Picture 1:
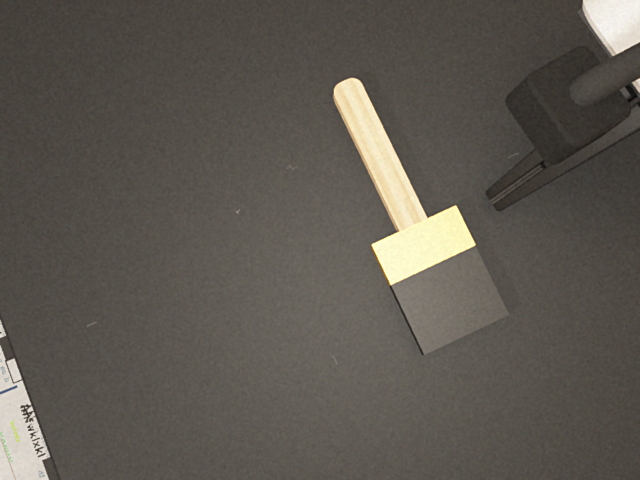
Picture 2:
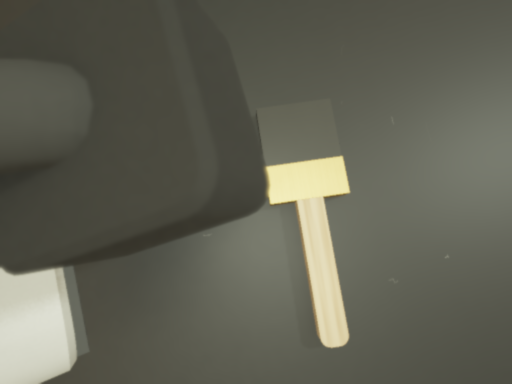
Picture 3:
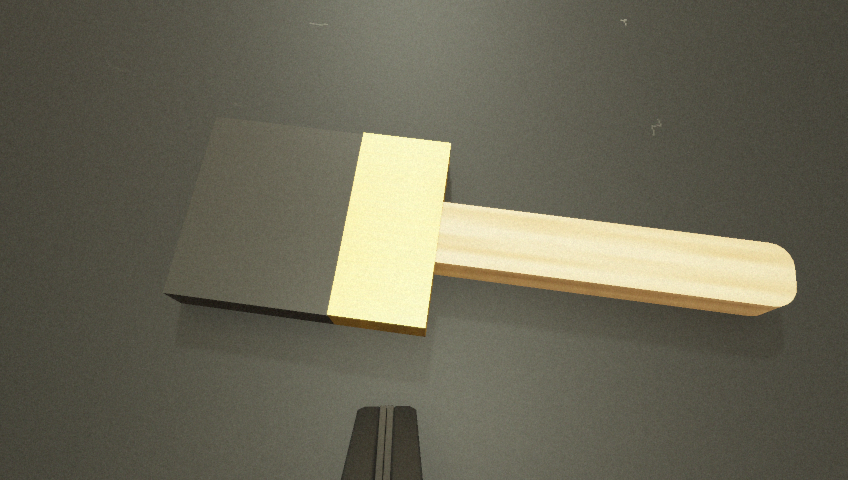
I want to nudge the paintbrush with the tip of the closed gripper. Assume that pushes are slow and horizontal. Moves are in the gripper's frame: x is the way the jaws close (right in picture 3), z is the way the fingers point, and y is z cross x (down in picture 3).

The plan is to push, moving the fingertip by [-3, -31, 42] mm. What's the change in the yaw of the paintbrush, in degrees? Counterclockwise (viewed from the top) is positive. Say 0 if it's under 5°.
-16
